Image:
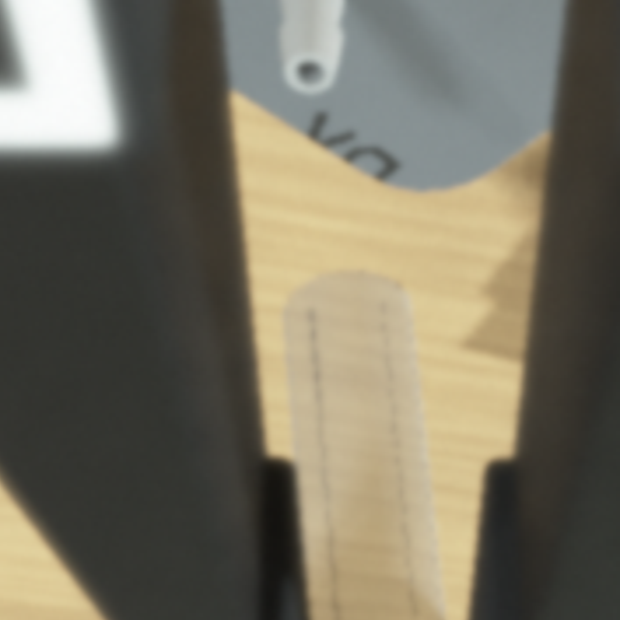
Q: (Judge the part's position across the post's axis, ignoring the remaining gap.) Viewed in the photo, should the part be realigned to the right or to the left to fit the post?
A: Left
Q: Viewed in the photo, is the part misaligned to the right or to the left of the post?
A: Right
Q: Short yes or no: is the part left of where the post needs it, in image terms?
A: No
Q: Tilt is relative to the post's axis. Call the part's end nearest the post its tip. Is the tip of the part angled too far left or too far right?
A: Too far left
